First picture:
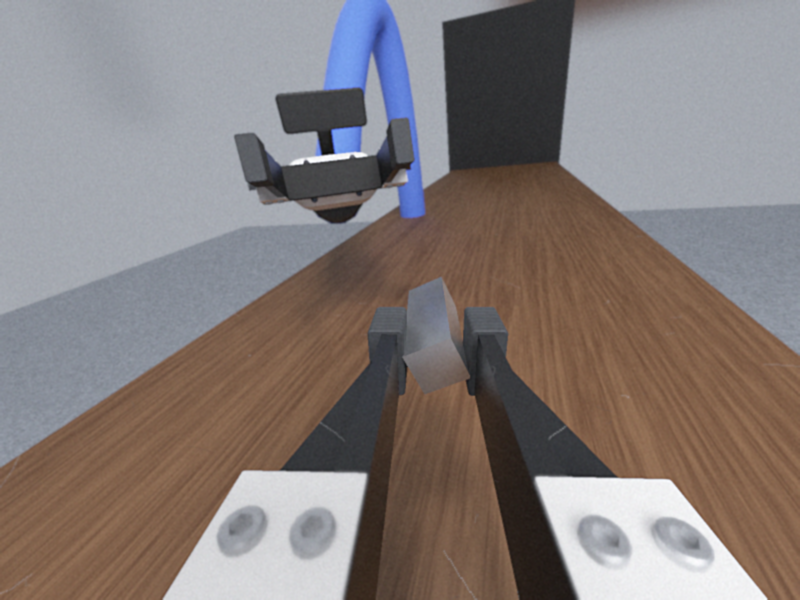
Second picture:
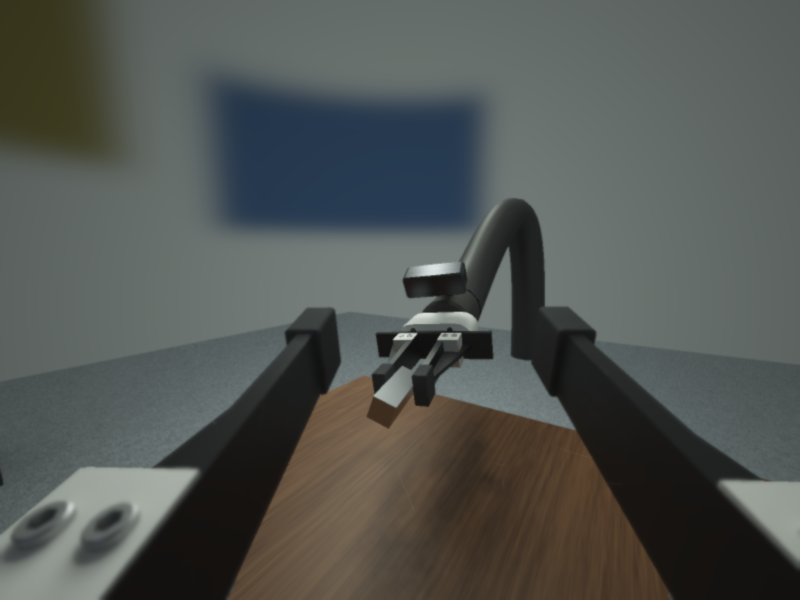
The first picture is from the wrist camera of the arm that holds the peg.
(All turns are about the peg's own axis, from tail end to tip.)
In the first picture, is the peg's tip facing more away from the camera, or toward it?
Away

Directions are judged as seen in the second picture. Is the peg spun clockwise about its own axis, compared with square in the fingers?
Yes

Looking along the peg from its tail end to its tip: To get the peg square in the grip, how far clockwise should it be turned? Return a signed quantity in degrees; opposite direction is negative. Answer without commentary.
+25

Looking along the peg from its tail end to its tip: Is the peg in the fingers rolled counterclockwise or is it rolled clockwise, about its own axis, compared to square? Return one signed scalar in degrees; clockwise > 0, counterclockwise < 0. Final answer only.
-25
